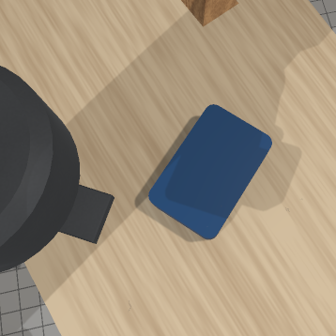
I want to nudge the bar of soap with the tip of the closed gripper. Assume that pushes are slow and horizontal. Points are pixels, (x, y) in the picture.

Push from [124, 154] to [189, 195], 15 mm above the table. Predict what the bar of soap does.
It slides, and turns counterclockwise by about 25° (seen from above).
